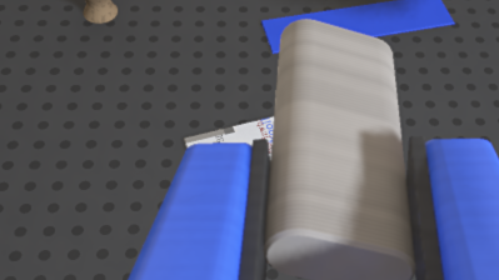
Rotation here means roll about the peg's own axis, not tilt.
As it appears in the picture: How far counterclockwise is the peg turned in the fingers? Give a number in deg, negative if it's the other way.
-20
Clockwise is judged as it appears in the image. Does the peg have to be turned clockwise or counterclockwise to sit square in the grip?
counterclockwise
